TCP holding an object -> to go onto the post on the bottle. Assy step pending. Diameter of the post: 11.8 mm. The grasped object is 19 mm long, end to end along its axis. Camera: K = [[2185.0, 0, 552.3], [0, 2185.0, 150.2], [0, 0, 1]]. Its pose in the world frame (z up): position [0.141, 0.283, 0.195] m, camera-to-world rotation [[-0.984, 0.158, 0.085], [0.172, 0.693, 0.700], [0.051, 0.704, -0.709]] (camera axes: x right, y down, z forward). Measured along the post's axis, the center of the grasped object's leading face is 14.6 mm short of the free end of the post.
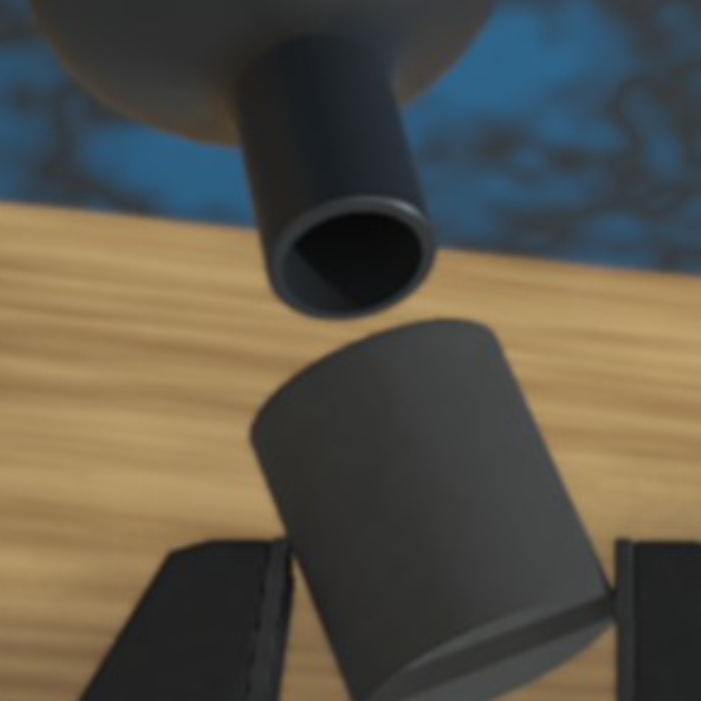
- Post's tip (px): x=353, y=262
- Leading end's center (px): x=373, y=388
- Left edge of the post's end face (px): x=267, y=283
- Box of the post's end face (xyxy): [266, 198, 437, 323]
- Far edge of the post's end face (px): x=366, y=320
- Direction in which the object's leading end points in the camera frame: [-0.40, -0.81, 0.44]
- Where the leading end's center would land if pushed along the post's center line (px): x=334, y=226
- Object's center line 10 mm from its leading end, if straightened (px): x=404, y=514
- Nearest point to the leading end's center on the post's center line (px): x=393, y=424
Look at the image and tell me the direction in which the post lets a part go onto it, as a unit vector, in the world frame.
[0.19, 0.00, -0.98]
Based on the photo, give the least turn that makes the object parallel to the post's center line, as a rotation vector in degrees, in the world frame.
[19, 7, 4]
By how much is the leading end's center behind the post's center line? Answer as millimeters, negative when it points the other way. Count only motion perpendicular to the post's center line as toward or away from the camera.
-4
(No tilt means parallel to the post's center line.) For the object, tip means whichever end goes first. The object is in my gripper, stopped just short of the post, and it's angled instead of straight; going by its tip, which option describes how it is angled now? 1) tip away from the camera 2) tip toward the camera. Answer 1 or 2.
2
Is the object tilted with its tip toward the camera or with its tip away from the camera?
It's tilted 19° with its tip toward the camera.
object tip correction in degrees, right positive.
9
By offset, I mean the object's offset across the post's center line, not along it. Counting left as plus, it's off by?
1 mm
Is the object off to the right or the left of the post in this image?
The left
